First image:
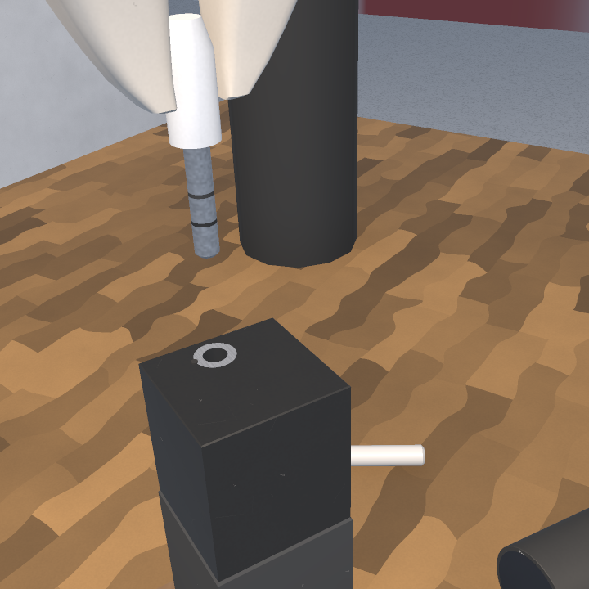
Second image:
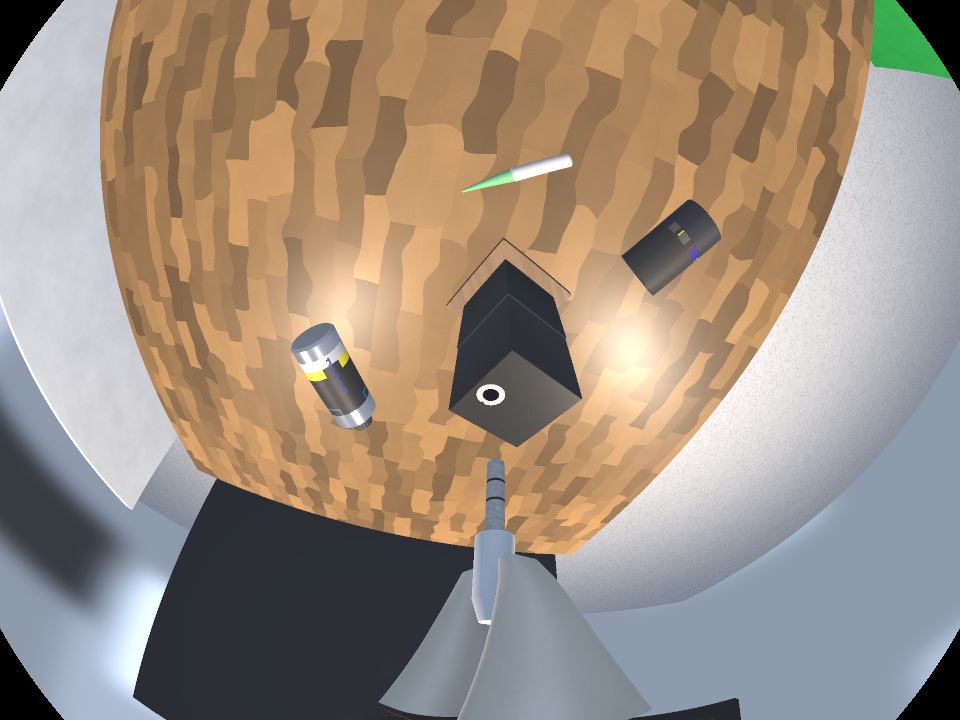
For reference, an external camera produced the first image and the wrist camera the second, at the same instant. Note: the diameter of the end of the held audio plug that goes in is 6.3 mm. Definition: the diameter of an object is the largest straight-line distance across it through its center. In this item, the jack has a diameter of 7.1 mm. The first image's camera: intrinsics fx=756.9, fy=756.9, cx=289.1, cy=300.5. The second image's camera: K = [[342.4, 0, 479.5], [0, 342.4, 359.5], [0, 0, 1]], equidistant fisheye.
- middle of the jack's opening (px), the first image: (215, 355)
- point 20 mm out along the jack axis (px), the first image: (208, 293)
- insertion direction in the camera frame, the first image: [0.04, 0.86, 0.51]
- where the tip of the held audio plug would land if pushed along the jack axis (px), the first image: (218, 361)

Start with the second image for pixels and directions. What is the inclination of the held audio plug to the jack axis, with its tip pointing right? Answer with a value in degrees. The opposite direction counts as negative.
0
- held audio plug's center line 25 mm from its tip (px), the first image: (197, 160)

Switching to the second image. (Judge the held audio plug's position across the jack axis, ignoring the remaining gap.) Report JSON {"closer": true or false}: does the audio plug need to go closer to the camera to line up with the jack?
{"closer": true}
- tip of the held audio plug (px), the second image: (495, 462)
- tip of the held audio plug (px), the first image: (207, 254)
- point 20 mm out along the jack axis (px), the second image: (490, 430)
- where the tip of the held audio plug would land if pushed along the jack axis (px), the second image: (496, 399)
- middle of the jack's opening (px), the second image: (490, 394)
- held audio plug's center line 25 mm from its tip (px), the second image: (495, 523)
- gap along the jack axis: 33.3 mm
